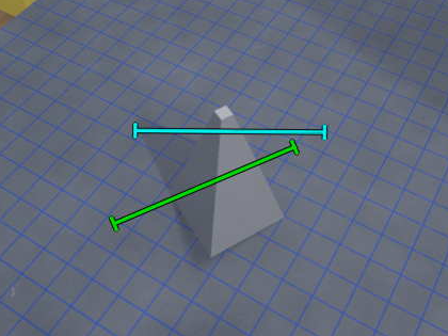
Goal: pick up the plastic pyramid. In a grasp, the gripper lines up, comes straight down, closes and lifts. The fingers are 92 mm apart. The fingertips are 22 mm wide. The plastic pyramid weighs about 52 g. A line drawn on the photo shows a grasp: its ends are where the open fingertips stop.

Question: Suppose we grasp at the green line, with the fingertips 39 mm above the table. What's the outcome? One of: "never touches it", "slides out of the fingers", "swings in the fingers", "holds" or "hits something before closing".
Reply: holds
